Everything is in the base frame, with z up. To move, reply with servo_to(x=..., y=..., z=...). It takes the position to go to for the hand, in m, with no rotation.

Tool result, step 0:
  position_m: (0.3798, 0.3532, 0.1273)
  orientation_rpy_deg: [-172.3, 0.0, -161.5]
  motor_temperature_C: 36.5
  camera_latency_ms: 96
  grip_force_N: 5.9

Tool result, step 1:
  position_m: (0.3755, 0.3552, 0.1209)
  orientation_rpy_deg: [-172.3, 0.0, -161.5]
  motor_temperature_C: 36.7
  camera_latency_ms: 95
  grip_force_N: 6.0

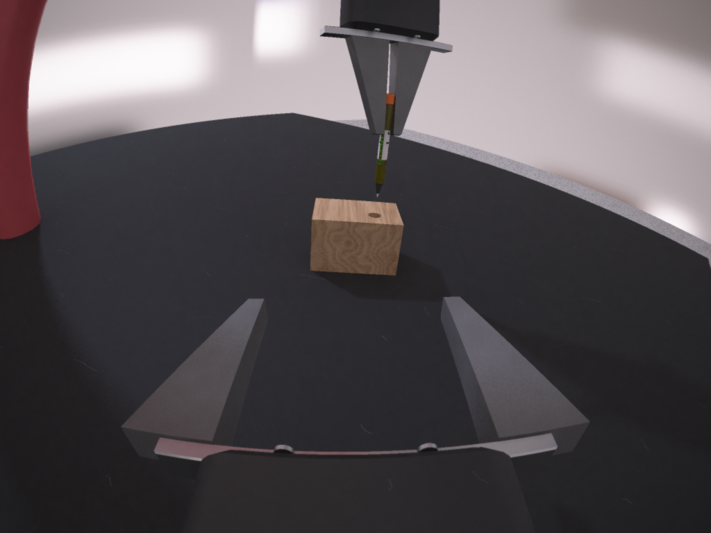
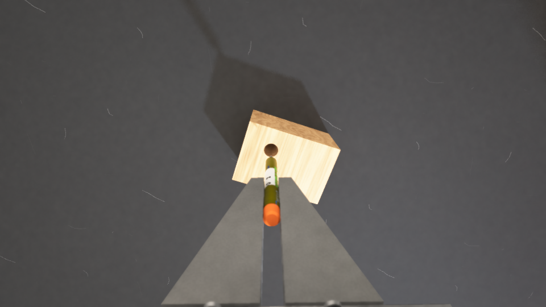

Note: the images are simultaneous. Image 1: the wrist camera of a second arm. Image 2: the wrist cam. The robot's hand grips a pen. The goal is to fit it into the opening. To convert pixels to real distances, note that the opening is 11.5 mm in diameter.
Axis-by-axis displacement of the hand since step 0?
(-0.0043, 0.0020, -0.0064)

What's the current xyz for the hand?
(0.3755, 0.3552, 0.1209)
